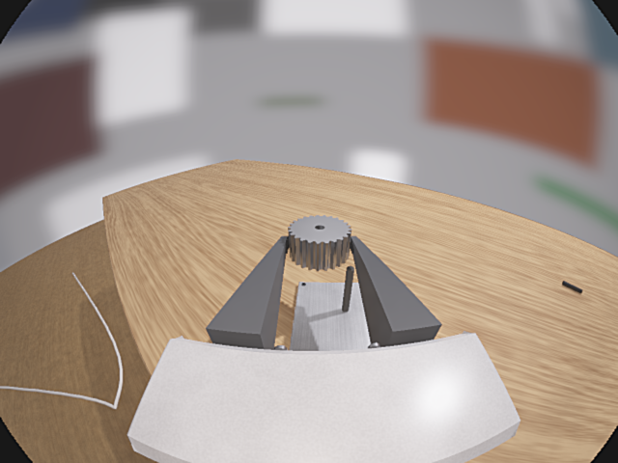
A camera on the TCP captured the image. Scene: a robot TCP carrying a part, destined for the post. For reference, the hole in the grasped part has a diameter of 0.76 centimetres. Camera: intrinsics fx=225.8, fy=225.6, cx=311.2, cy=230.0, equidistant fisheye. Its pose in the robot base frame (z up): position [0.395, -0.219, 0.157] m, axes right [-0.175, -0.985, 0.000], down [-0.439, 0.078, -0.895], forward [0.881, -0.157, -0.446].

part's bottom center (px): (319, 253)
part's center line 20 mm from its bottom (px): (319, 230)
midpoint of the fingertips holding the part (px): (319, 237)
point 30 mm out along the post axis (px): (354, 233)
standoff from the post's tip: 7.9 mm
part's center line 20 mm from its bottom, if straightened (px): (319, 230)
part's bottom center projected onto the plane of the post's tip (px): (319, 261)
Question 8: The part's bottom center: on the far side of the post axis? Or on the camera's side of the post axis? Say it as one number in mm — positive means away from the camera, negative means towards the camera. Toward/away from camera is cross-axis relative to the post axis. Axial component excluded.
5.8
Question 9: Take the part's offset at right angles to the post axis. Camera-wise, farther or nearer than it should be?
Farther
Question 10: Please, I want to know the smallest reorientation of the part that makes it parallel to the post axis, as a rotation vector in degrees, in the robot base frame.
[0, 0, 0]
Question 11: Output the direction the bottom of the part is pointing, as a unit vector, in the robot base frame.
[0.00, 0.00, -1.00]
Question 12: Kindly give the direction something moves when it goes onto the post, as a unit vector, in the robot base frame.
[0.00, 0.00, -1.00]
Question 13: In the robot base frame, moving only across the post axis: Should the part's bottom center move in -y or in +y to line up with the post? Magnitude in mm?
-y, 22.3 mm
